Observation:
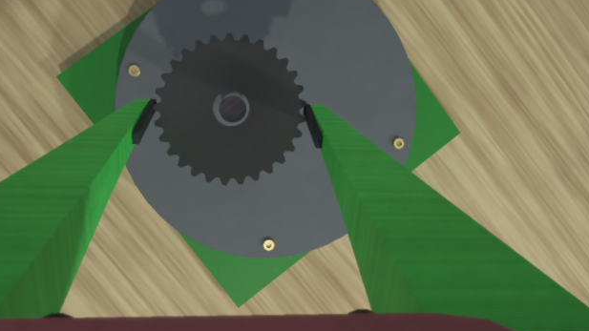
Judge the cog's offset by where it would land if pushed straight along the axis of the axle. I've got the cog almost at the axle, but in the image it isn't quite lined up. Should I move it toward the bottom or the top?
bottom
